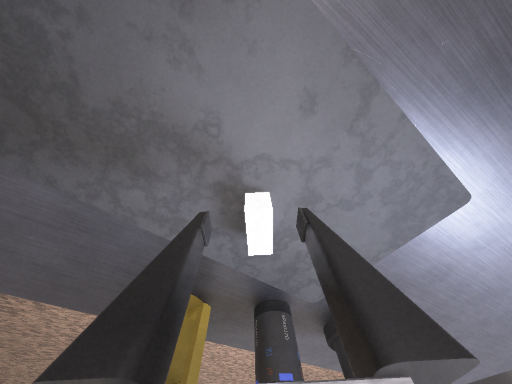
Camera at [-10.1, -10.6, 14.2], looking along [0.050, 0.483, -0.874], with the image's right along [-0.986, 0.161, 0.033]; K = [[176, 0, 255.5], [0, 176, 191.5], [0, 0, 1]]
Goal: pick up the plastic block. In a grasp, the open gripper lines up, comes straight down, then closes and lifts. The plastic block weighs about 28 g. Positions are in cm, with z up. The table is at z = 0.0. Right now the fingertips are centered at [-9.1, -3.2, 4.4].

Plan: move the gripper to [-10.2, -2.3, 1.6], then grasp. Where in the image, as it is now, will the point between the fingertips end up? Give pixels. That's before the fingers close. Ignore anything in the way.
[268, 204]

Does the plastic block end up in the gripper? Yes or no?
Yes

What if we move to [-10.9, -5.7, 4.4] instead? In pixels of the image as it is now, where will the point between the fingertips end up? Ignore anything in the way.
[276, 181]

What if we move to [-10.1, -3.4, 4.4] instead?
[269, 213]

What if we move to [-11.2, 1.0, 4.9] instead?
[289, 261]

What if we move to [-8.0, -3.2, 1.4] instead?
[241, 199]
